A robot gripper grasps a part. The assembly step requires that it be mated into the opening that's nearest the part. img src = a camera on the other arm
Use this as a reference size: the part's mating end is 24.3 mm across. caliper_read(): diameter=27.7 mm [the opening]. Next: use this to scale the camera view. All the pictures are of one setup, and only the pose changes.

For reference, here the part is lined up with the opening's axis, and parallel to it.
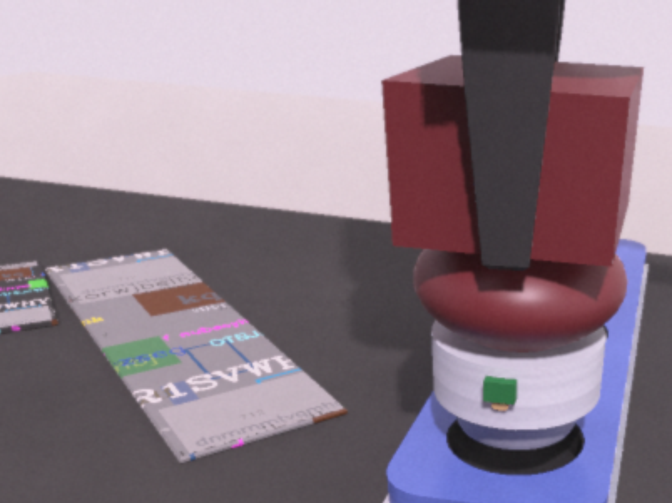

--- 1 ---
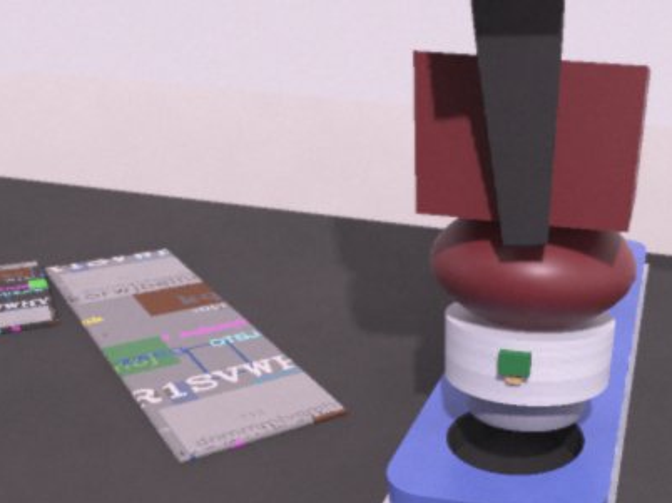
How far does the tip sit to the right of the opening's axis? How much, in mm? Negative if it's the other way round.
+1.7

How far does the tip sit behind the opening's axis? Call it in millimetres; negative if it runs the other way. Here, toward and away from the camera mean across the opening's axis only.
+3.0
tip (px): [524, 408]
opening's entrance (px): [515, 436]

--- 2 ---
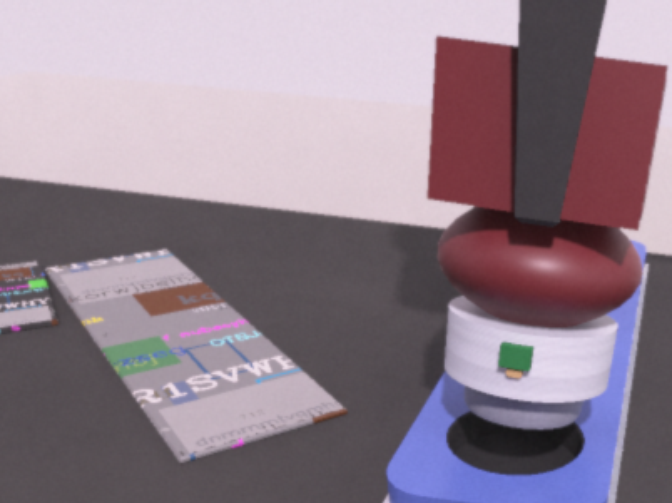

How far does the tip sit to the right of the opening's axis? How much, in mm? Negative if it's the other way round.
+1.1

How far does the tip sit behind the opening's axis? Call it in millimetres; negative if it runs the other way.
+2.4
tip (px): [522, 407]
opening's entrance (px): [515, 436]

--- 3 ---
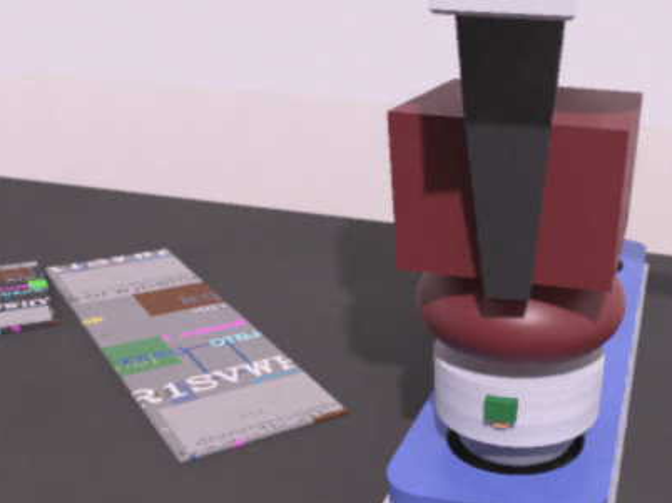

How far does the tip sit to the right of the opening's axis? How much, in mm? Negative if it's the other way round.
+0.1

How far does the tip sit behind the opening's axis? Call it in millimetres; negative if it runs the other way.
+0.5
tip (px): [516, 434]
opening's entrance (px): [515, 436]

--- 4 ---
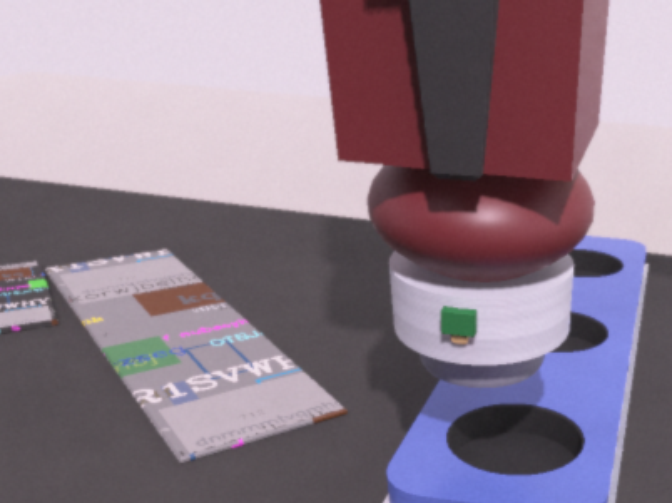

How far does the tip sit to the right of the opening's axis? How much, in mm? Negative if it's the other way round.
-6.9

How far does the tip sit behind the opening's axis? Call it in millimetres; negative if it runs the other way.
+1.2
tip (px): [482, 358]
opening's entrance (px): [515, 436]

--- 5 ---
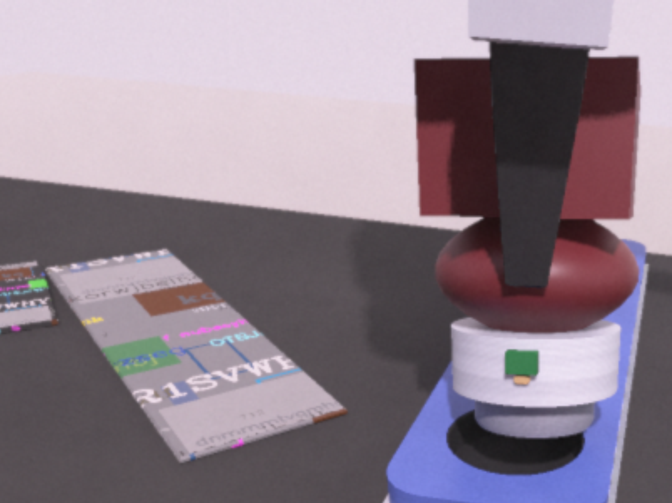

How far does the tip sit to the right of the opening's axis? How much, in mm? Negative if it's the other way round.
+3.7
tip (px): [534, 421]
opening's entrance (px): [515, 436]
